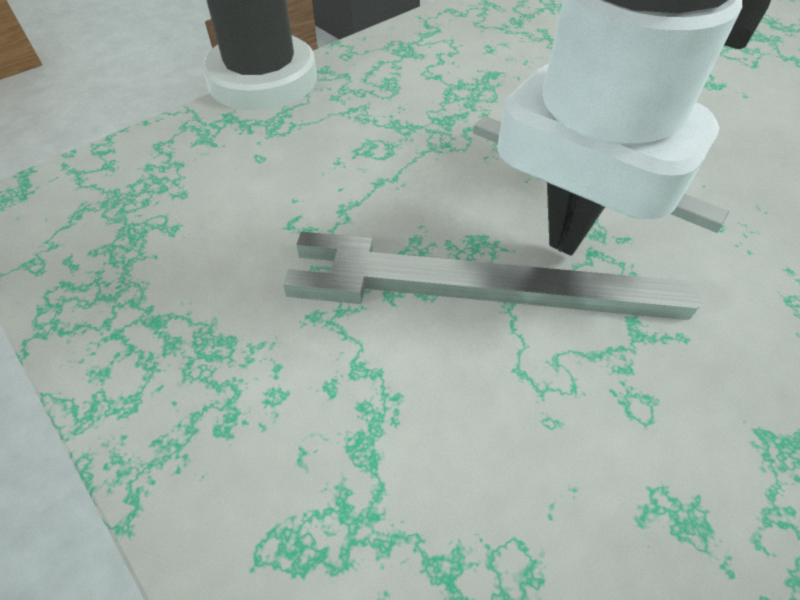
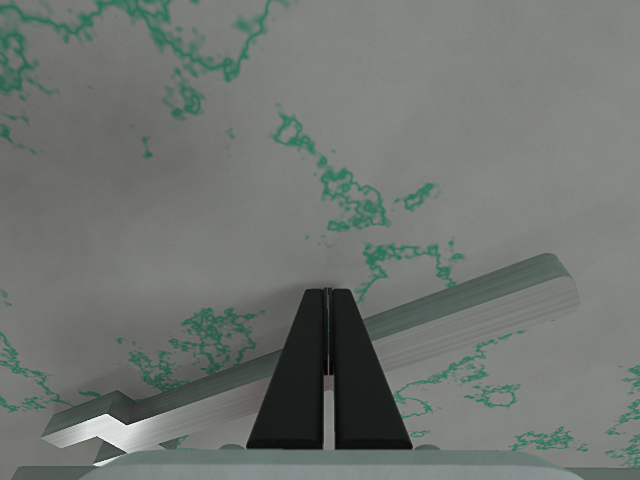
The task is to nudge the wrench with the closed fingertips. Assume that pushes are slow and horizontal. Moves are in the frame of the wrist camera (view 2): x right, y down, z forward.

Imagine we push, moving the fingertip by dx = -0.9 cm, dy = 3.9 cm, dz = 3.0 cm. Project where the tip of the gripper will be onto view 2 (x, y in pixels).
(303, 379)

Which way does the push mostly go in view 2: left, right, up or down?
down

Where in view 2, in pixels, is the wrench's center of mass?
(251, 387)

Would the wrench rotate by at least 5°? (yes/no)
yes
